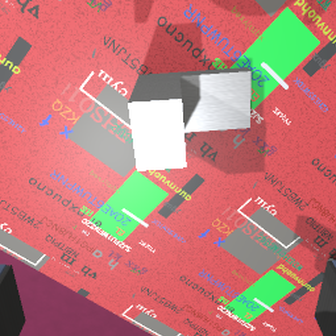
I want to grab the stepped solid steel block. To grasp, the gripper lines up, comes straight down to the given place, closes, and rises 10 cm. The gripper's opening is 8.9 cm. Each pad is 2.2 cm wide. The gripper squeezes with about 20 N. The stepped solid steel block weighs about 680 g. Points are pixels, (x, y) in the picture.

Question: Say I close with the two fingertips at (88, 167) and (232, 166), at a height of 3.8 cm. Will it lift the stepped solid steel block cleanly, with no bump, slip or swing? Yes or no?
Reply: No
